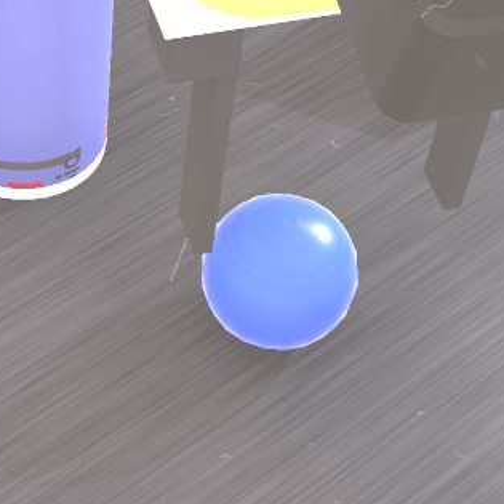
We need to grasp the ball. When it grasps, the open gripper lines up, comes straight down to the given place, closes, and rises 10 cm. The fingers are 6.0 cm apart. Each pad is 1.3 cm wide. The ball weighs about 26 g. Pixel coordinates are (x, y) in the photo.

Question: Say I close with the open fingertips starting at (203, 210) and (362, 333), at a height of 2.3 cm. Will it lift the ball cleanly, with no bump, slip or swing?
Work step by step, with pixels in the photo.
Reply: Way in: clear.
The fingers overlap it by 2.1 cm from their tips.
Width at the pads: 4.3 cm
Once gripped, the pads press on it about 10° from head-on.
Weight: about 26 g
Center of mass: (279, 271), 0.0 cm horizontally from the middle of where it's gripped
The pads can hold that.
Answer: Yes.
